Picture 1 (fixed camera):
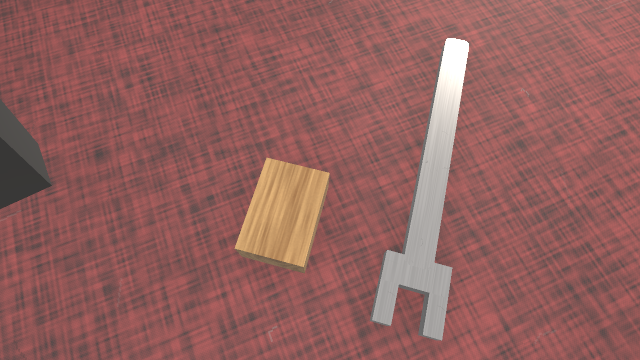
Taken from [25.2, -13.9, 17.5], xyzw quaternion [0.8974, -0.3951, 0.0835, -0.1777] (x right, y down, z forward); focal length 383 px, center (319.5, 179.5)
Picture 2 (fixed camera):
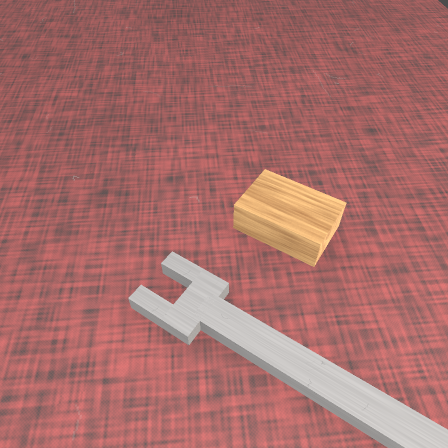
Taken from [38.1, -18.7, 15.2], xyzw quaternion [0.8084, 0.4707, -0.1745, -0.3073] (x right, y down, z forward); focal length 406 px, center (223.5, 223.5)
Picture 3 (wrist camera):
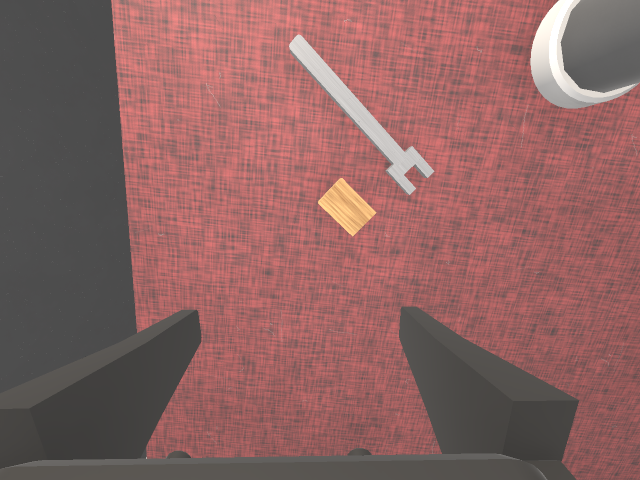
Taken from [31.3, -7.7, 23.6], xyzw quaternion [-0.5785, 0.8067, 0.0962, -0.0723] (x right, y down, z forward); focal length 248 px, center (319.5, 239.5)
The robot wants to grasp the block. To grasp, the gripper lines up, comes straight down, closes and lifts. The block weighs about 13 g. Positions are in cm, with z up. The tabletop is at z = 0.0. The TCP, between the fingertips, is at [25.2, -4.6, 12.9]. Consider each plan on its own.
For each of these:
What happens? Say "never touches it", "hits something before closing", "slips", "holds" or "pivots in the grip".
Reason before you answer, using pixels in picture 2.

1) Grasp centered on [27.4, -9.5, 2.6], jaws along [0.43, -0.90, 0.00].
Open fingertips: [218, 250] and [326, 130]
Their height above the table: 2.6 cm
Way in: clear.
Between the pads: nothing. They close 0.9 cm short of it.
Answer: never touches it

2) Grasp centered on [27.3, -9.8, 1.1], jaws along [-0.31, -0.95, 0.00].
Open fingertips: [169, 219] and [362, 191]
Their height above the table: 1.1 cm
Way in: clear.
The fingers overlap it by 0.6 cm from their tips.
Width at the pads: 4.4 cm
Once gripped, the pads press on it about 10° from head-on.
Weight: about 13 g
Center of mass: [288, 215], 0.7 cm horizontally from the middle of where it's gripped
The pads can hold that.
Answer: holds

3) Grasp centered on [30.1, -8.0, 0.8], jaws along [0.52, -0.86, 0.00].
Open fingertips: [295, 314] and [365, 173]
Their height above the table: 0.8 cm
Way in: clear.
The fingers overlap it by 0.9 cm from their tips.
Width at the pads: 2.9 cm
Once gripped, the pads press on it head-on.
Weight: about 13 g
Center of mass: [288, 215], 2.0 cm horizontally from the middle of where it's gripped
The pads can hold that.
Answer: holds

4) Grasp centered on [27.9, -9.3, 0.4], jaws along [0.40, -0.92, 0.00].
Open fingertips: [227, 284] and [330, 166]
Their height above the table: 0.4 cm
Way in: a finger hits the wrench at [222, 291].
Answer: hits something before closing

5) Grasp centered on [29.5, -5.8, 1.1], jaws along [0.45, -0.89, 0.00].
Open fingertips: [323, 273] and [396, 152]
Their height above the table: 1.1 cm
Way in: clear.
The fingers overlap it by 0.6 cm from their tips.
They meet a corner or a slope.
That's too steep for friction to hold.
Answer: slips

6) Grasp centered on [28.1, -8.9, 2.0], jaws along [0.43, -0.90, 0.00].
Open fingertips: [239, 264] and [341, 142]
Their height above the table: 2.0 cm
Way in: clear.
Between the pads: nothing. They close 0.4 cm short of it.
Answer: never touches it
